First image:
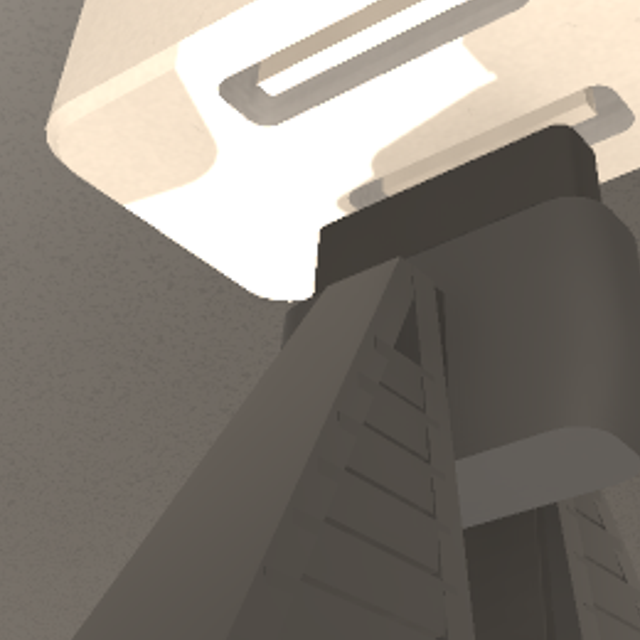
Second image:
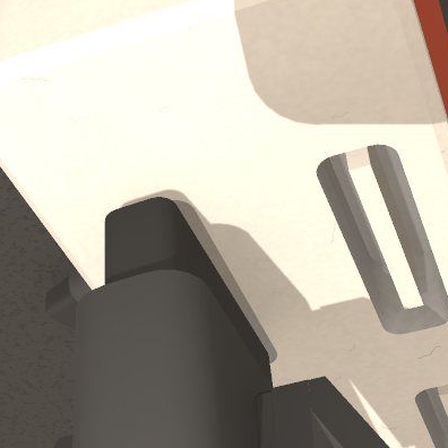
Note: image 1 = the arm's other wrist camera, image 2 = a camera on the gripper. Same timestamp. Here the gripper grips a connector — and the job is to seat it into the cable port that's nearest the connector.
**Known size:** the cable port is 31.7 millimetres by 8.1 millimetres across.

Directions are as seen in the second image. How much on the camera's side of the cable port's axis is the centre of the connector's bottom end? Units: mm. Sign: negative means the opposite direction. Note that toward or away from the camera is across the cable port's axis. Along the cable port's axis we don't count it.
4.1
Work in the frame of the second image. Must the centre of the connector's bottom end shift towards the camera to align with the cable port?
no
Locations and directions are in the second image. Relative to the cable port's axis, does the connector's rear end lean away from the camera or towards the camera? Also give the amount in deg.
1° towards
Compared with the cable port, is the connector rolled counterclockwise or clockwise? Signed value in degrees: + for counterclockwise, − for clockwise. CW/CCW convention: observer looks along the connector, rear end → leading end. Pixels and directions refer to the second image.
1
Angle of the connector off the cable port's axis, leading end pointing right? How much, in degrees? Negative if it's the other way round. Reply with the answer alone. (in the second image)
-2
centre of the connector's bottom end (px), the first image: (452, 194)
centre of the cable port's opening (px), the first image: (486, 160)
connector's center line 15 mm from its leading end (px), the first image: (453, 323)
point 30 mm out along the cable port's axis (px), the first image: (507, 444)
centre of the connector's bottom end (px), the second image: (193, 292)
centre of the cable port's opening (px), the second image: (203, 294)
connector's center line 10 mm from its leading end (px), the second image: (199, 374)
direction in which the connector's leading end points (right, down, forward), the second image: [-0.06, -0.68, 0.73]
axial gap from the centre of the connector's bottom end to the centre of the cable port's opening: 2.6 mm
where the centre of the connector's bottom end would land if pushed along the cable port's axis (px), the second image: (192, 272)
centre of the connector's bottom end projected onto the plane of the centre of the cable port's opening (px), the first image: (451, 174)
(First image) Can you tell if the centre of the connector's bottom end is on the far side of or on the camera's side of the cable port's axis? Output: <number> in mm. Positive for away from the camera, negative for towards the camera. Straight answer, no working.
1.9
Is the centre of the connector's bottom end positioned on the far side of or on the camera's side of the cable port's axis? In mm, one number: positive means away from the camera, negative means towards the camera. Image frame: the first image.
1.9
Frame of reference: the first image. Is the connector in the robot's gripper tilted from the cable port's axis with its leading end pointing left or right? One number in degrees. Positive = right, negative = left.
1
